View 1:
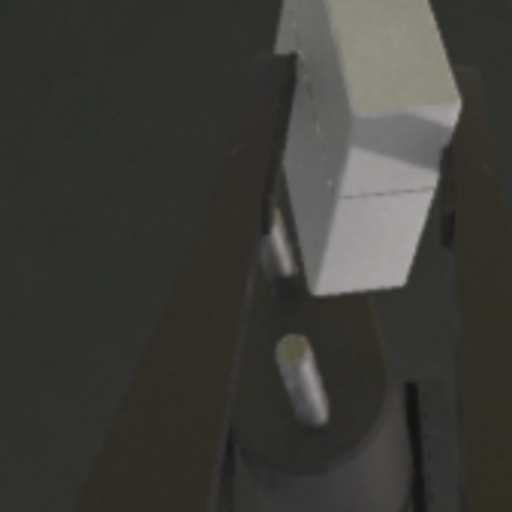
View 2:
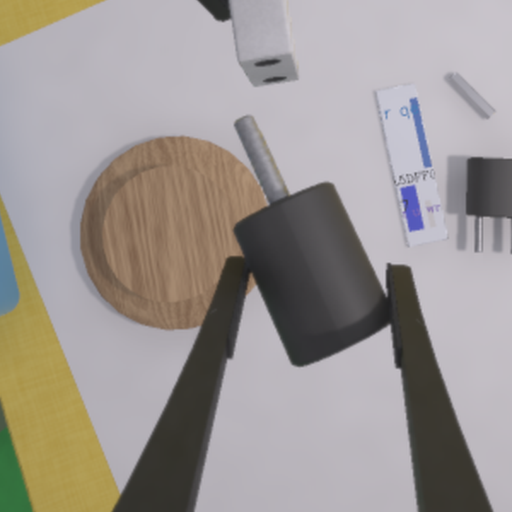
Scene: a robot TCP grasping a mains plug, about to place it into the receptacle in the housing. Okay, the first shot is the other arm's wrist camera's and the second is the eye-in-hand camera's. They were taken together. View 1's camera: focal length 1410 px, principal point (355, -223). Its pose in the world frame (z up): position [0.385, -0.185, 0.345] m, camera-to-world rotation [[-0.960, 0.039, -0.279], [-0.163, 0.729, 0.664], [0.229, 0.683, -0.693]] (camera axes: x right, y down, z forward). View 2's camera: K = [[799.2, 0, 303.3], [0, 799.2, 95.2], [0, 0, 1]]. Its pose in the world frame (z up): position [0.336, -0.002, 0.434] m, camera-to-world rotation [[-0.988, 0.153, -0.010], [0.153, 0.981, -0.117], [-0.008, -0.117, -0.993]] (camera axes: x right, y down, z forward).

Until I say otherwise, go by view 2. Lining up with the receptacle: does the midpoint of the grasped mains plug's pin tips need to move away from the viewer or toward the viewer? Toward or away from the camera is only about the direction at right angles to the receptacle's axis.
Away

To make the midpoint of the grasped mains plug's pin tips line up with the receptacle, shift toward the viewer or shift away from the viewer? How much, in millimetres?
Away, 5.2 mm

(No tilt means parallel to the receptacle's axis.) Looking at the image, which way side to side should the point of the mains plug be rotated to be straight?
Right

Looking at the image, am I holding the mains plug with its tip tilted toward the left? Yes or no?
Yes

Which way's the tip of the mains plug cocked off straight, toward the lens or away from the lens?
Away

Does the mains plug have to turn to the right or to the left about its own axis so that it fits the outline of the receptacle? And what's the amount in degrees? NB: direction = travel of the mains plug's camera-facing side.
Left, 1.5 degrees

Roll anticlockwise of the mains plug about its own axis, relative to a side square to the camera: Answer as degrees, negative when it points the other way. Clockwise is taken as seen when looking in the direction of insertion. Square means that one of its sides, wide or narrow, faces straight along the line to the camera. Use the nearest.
1.4
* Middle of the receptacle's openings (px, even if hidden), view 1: (332, 180)
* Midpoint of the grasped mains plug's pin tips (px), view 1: (277, 280)
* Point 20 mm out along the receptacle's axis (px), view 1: (311, 268)
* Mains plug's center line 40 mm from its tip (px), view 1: (322, 419)
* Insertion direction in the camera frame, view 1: [0.15, -0.77, -0.63]
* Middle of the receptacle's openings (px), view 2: (271, 71)
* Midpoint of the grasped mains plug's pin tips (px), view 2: (247, 125)
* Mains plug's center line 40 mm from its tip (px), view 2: (325, 299)
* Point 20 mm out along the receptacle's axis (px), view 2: (284, 159)
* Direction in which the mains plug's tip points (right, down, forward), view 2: [-0.42, -0.89, 0.19]
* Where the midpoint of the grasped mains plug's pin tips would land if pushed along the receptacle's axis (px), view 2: (239, 71)
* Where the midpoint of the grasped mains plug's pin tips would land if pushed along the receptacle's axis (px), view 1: (288, 225)

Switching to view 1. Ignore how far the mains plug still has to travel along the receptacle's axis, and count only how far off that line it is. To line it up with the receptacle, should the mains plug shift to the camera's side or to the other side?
the other side

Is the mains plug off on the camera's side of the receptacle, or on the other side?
the camera's side

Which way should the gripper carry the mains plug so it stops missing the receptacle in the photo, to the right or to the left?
It should carry it to the right.

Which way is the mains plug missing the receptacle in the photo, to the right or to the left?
It's missing it to the left.

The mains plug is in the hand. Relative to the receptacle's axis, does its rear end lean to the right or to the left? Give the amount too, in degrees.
Right, 15.4 degrees
